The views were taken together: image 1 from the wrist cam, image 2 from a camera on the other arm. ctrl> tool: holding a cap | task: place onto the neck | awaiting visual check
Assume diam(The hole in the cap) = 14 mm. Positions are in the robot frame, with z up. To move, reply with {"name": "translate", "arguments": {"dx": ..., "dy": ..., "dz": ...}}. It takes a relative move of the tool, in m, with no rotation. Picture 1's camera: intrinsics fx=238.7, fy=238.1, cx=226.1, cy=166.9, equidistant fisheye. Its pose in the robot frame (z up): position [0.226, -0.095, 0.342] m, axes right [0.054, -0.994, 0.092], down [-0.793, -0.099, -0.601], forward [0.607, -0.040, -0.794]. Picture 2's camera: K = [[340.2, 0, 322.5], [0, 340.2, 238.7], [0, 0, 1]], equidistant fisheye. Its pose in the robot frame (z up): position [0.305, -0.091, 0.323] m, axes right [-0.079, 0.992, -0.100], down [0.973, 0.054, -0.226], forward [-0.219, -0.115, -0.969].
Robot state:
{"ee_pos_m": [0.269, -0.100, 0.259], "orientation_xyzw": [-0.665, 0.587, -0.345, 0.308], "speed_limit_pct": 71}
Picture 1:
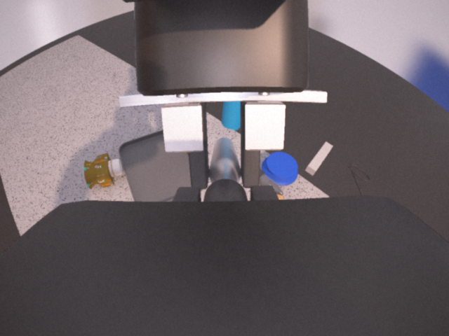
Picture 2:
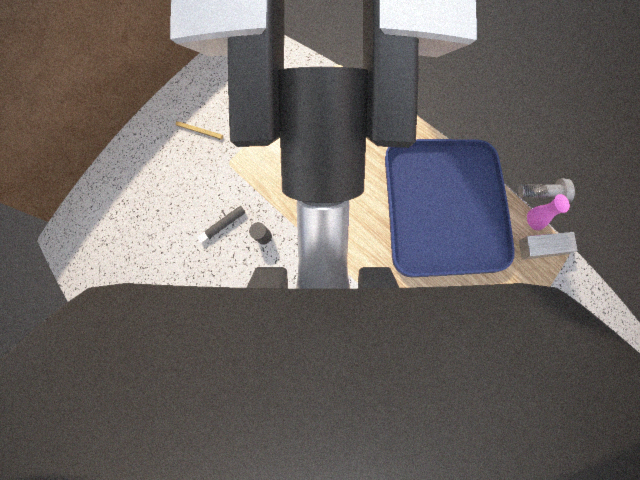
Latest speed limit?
71%
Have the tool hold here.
{"name": "translate", "arguments": {"dx": 0.000, "dy": 0.000, "dz": 0.000}}
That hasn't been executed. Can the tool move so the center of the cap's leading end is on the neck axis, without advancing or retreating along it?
{"name": "translate", "arguments": {"dx": 0.000, "dy": 0.000, "dz": 0.000}}
